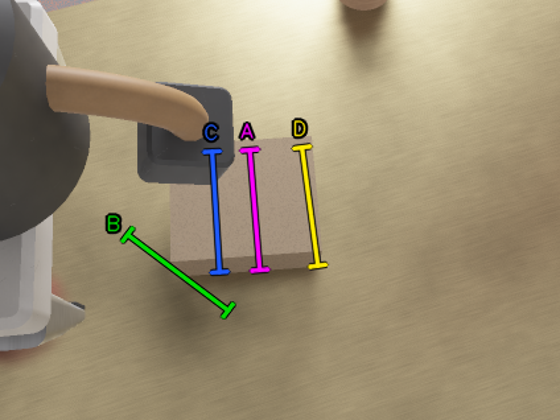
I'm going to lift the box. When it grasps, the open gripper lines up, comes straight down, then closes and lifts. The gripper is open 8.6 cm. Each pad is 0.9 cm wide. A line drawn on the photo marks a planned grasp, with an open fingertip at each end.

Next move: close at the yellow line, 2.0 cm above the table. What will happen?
It's held firmly, and lifts cleanly.
